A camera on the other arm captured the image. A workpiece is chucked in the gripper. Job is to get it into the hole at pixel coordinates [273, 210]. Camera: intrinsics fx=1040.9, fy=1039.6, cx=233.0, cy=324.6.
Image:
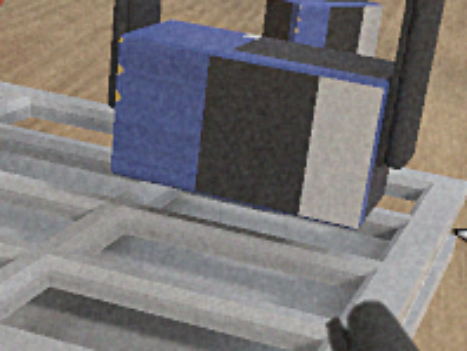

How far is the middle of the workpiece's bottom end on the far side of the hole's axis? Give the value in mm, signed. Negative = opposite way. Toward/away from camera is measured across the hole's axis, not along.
-16.6
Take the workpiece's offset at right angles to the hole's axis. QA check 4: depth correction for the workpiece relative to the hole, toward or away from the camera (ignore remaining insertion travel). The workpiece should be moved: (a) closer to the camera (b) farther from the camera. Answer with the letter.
b
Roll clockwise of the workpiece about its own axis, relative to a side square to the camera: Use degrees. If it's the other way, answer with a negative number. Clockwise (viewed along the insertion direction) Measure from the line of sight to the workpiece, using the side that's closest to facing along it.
16
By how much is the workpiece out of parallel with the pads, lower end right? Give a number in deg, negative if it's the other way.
0
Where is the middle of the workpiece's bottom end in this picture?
(249, 186)
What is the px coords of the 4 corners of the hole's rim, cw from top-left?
(140, 200), (184, 171), (400, 220), (376, 256)
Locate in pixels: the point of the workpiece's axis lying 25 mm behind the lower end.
(265, 68)
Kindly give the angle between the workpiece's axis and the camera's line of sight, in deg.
72°
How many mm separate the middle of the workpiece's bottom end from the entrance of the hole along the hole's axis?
10.4 mm
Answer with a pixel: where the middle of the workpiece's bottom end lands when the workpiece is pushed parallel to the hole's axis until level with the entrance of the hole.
(243, 232)
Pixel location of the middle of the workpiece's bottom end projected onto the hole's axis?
(279, 167)
